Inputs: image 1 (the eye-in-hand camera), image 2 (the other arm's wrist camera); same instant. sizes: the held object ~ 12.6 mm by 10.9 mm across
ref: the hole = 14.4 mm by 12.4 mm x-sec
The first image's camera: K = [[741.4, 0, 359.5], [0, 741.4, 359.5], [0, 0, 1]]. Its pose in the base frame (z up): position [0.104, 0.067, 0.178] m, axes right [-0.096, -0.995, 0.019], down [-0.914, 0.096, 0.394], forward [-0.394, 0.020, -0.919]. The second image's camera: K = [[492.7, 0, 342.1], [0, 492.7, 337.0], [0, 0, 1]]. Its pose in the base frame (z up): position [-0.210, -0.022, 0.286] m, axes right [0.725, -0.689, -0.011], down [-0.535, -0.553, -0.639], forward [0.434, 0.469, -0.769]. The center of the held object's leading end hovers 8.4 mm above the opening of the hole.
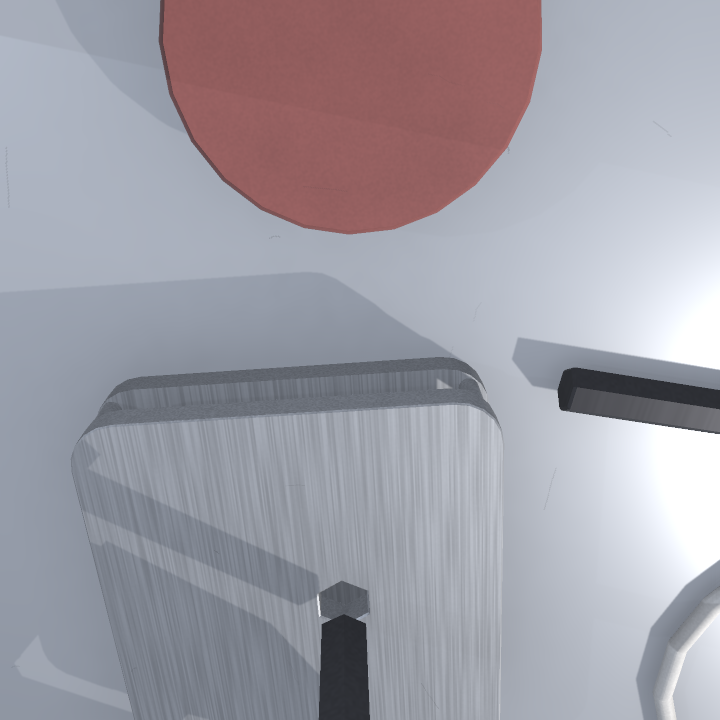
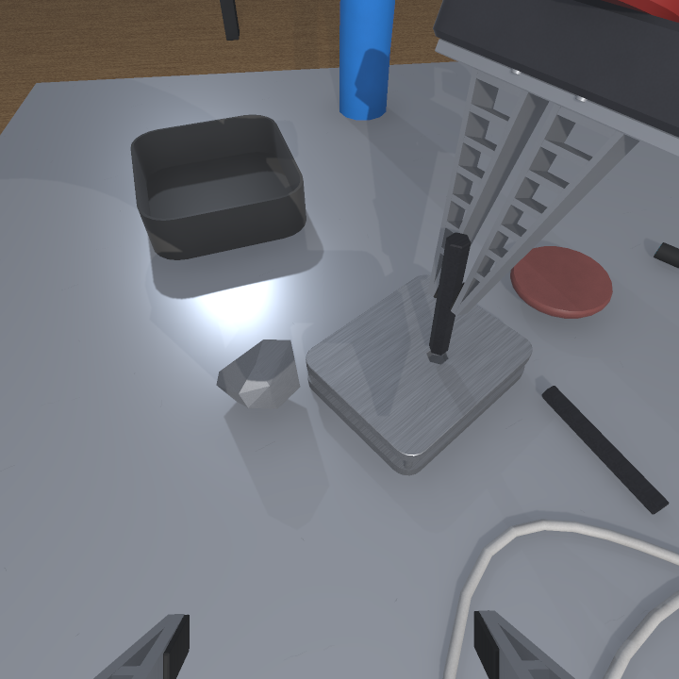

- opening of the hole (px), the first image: (343, 604)
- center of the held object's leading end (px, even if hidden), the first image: (343, 631)
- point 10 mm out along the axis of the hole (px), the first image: (343, 632)
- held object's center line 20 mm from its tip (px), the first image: (344, 698)
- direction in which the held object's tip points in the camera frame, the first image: [-0.02, -0.43, 0.90]
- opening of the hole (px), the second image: (437, 355)
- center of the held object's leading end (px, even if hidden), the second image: (438, 348)
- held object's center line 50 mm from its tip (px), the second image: (448, 295)
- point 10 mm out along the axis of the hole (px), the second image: (439, 346)
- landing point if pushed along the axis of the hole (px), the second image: (436, 356)
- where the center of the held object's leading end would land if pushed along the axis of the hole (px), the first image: (343, 607)
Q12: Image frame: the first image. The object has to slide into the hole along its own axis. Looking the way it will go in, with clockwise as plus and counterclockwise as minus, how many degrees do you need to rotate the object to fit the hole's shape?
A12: -4°
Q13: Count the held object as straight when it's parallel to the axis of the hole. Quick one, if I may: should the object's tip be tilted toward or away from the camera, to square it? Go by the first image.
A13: Away
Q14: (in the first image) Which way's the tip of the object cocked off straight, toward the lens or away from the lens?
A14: Toward
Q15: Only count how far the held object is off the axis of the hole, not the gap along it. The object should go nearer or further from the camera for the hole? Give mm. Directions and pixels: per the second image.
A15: Further, 0.9 mm.
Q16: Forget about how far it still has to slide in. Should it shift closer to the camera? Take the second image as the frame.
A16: No
